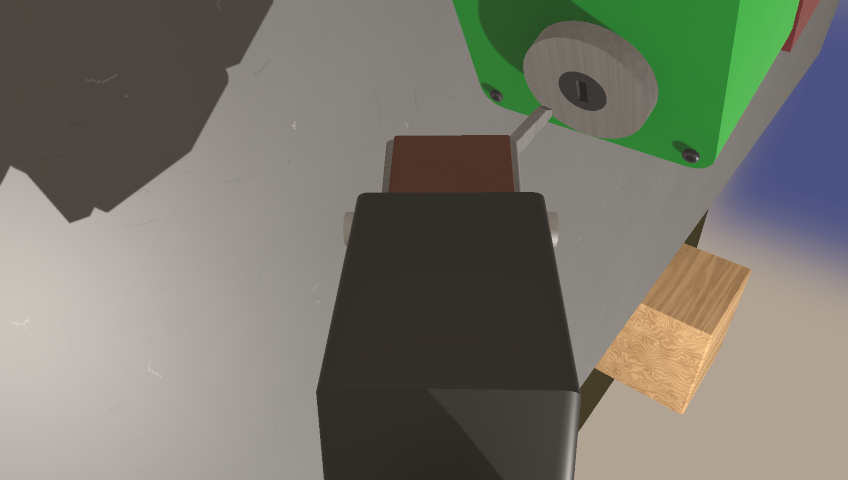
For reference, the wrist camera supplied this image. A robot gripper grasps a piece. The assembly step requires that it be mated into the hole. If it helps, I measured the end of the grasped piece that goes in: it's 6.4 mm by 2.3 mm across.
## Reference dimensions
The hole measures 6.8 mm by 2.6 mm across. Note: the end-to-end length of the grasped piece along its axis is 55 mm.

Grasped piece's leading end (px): (548, 111)
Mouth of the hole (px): (582, 91)
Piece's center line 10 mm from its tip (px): (524, 135)
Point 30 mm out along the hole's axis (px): (514, 190)
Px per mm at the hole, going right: 4.3
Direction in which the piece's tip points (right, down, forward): [0.62, -0.66, 0.43]
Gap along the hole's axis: 7.7 mm
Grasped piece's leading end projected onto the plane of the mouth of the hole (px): (564, 87)
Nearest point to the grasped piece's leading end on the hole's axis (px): (565, 115)
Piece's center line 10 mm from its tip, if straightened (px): (525, 143)
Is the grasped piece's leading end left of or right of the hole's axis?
Left
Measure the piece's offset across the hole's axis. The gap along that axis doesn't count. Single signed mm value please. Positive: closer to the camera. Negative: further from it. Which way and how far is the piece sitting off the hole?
-2.4
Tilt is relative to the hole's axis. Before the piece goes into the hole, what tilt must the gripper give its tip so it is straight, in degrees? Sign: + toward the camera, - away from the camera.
+12°
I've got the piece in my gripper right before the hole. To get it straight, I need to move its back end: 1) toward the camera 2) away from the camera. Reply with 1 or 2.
2
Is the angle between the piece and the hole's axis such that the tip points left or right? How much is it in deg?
Right, 6 degrees
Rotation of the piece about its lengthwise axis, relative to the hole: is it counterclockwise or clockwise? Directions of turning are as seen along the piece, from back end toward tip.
Clockwise
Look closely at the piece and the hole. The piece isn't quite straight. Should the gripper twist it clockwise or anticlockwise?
anticlockwise
